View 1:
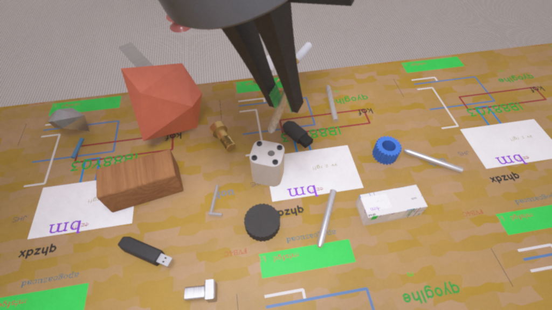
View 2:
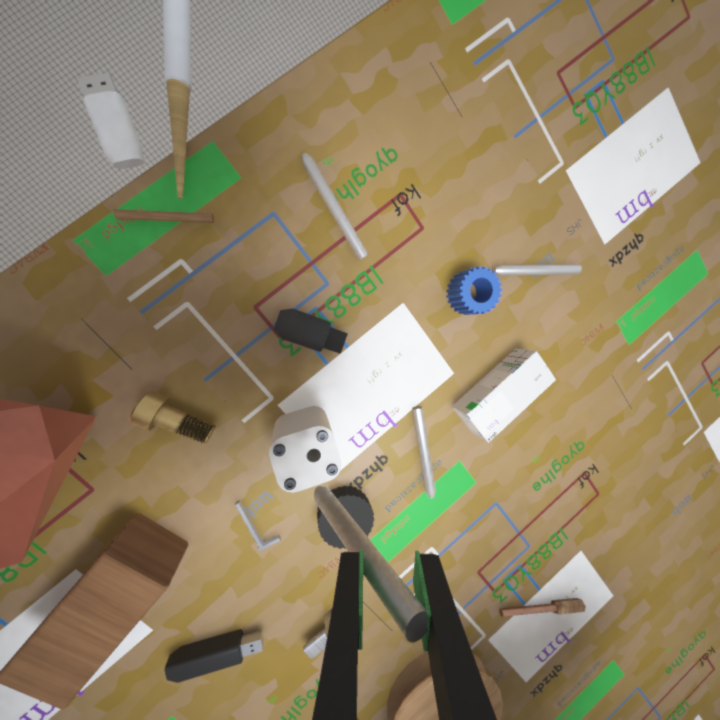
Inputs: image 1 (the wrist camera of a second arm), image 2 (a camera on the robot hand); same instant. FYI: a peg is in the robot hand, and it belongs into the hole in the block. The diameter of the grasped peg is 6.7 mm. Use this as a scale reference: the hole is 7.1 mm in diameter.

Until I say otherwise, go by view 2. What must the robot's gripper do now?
Tilt the peg's tail end 16° left, pivoting on its leading end. Then guide it straight in.
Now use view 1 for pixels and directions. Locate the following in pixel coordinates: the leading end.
(270, 131)
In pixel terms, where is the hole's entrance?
(271, 153)
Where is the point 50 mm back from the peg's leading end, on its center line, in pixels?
(284, 98)
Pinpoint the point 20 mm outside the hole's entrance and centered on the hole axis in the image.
(270, 140)
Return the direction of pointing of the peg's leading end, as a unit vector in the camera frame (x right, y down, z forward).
[-0.23, 0.45, 0.86]
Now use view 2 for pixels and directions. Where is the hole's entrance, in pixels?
(313, 455)
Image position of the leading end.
(318, 490)
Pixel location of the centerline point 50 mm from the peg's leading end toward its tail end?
(387, 584)
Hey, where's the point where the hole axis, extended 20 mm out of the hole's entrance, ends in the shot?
(316, 474)
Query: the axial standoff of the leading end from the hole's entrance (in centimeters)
3.35 cm
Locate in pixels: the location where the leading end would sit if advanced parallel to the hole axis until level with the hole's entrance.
(313, 455)
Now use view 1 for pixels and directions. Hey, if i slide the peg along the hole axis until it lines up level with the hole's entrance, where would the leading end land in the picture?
(271, 153)
